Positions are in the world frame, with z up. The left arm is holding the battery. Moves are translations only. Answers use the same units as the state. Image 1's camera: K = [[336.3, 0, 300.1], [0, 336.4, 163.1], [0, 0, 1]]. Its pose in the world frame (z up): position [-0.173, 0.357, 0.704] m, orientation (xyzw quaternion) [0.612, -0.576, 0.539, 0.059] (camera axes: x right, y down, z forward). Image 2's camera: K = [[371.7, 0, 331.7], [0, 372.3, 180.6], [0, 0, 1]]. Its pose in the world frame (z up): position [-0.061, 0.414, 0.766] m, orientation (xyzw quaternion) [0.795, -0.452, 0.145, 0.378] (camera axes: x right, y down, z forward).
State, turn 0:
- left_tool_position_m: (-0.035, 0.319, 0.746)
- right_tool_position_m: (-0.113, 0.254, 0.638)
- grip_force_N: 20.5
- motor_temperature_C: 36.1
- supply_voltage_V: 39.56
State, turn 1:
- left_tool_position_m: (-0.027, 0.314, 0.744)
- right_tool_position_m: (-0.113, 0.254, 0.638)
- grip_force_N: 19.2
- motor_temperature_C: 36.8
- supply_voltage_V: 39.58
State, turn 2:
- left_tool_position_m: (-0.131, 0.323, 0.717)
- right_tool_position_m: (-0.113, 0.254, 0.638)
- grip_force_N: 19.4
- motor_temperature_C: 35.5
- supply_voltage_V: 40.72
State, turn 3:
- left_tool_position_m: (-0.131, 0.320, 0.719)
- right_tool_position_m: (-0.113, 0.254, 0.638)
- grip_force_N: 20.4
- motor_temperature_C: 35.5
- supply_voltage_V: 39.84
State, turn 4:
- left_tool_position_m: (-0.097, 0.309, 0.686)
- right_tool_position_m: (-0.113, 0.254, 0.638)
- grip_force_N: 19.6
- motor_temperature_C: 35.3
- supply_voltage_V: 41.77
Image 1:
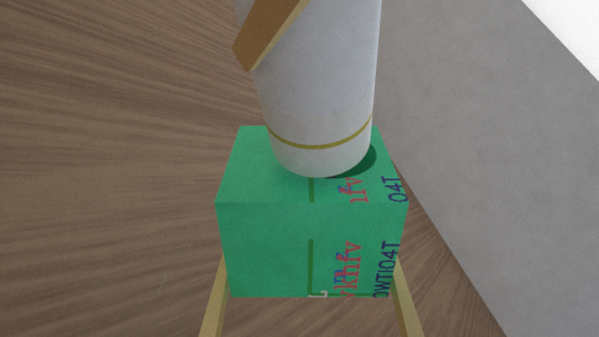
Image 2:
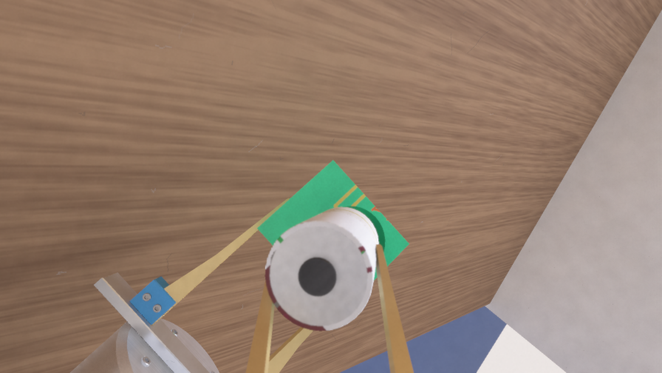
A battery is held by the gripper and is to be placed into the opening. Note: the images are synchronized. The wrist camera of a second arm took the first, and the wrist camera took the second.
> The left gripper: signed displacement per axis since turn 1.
(-0.070, -0.005, -0.058)

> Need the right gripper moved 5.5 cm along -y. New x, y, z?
(-0.113, 0.199, 0.638)

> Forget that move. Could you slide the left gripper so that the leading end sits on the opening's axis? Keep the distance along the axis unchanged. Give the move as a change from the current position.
(0.004, -0.004, 0.002)
